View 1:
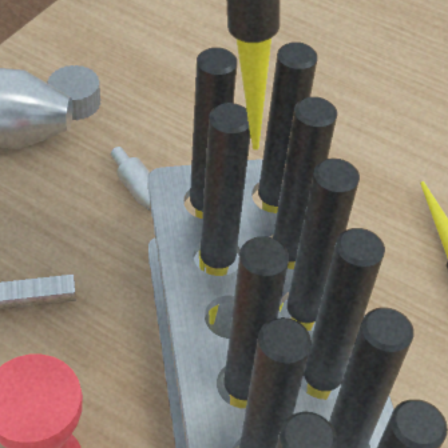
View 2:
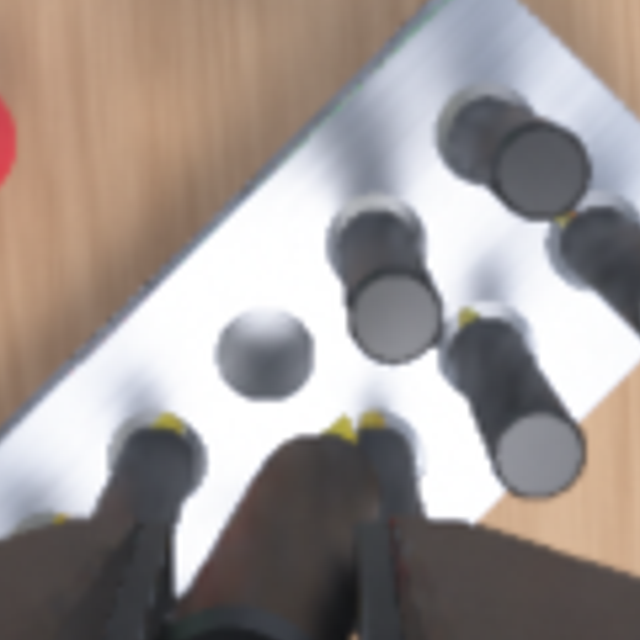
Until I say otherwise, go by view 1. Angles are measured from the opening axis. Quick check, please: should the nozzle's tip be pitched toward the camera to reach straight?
Yes

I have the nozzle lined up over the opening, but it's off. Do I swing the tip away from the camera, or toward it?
Toward the camera.

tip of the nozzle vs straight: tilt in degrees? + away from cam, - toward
+2°

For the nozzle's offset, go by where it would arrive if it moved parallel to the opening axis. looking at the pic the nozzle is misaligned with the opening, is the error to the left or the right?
to the right

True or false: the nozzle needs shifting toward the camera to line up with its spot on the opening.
True

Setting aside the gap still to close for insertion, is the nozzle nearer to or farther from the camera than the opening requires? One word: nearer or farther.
farther

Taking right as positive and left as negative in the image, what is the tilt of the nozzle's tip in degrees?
6°

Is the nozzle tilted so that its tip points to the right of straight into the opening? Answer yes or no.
yes
